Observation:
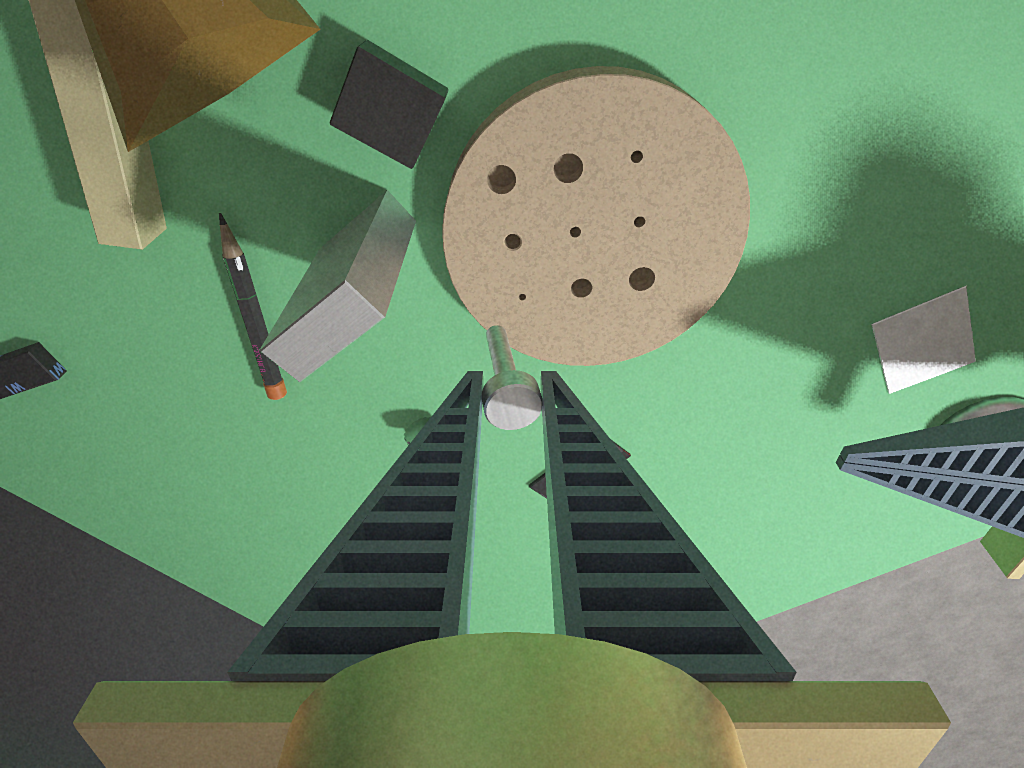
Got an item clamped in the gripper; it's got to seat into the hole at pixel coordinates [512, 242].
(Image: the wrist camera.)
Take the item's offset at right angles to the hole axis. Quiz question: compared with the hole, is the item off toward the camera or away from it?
Toward it
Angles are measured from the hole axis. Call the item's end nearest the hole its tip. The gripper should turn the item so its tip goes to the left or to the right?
So the tip goes to the right.
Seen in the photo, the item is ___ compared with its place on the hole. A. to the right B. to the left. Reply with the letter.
B
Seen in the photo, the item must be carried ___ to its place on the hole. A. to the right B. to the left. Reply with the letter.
A
